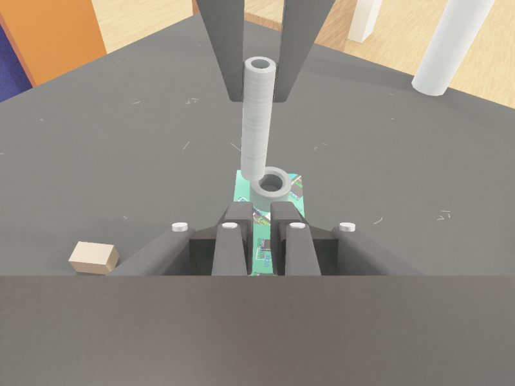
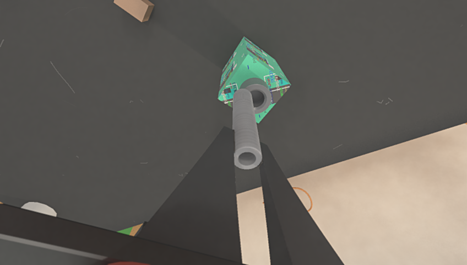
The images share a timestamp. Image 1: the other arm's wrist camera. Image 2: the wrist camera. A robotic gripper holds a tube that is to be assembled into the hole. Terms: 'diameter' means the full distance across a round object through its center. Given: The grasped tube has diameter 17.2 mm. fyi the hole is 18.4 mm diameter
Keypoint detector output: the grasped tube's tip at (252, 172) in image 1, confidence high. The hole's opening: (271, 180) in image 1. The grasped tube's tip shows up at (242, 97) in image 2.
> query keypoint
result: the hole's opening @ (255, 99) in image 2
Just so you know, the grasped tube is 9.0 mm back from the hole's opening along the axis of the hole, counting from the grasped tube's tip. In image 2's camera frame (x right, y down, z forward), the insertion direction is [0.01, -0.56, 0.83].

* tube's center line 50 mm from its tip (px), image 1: (256, 115)
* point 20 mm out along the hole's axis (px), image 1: (273, 161)
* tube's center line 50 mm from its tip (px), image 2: (244, 127)
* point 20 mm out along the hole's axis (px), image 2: (257, 109)
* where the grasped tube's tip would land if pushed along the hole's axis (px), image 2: (242, 93)
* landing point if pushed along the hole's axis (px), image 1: (251, 181)
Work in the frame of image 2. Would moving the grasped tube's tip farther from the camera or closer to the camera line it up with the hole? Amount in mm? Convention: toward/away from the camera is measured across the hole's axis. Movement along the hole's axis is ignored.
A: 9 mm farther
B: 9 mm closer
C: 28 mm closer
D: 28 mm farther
A
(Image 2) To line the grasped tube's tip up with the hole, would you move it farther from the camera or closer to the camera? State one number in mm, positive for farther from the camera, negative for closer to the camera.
+9
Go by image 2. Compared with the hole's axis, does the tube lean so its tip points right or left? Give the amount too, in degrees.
0 degrees
